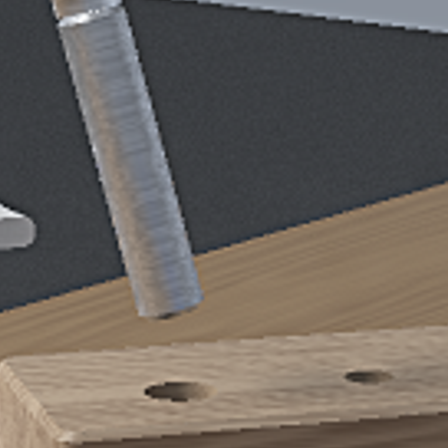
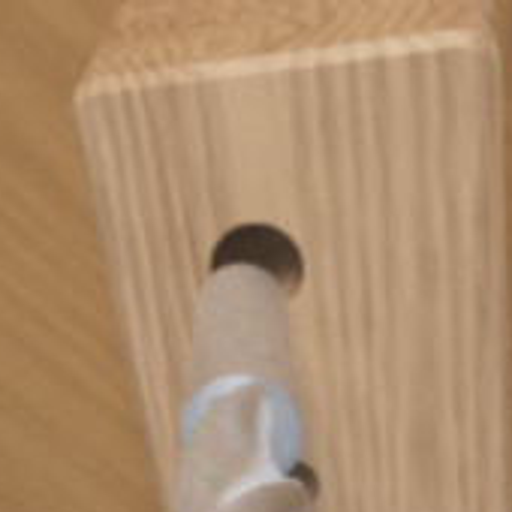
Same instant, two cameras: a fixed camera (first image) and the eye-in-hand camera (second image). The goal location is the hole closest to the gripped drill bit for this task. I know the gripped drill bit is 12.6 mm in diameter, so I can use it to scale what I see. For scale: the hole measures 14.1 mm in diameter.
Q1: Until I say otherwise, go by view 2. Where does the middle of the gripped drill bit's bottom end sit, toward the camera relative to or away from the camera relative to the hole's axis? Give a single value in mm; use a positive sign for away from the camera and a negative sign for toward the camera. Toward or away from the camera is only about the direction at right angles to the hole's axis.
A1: -1.2

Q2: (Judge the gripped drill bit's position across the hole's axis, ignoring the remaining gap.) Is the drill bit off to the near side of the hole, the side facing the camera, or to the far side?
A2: near

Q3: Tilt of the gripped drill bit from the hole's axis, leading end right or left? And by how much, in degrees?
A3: 3° left

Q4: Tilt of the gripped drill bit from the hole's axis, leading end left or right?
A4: left

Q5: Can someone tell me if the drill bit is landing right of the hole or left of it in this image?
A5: It's landing left of it.

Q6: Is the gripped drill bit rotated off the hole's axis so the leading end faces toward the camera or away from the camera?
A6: away

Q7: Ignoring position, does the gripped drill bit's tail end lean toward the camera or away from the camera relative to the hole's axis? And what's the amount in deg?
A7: 15° toward

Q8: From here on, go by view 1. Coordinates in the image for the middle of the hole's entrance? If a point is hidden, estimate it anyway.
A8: (180, 391)

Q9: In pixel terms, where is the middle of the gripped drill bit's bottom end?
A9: (173, 312)

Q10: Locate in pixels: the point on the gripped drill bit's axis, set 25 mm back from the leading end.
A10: (138, 187)

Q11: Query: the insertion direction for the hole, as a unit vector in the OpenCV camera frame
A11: [-0.04, 0.97, 0.26]

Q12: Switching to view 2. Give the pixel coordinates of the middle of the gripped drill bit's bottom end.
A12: (241, 309)

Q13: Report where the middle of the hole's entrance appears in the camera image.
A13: (256, 268)

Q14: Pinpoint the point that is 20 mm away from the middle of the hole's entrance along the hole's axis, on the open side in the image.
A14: (244, 333)

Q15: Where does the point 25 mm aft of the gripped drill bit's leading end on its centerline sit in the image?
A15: (241, 354)

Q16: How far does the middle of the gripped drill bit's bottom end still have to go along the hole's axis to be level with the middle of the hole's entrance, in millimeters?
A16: 15.8 mm

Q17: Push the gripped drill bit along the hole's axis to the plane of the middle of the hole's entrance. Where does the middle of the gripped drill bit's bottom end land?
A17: (251, 259)

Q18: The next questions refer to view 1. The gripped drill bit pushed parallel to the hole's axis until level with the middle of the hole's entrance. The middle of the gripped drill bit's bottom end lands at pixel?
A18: (174, 392)

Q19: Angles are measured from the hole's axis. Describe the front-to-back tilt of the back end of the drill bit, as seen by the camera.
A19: Leaning away from the camera

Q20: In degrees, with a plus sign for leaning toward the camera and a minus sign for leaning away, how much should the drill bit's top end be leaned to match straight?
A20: +4°

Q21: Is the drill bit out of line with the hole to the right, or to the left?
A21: left
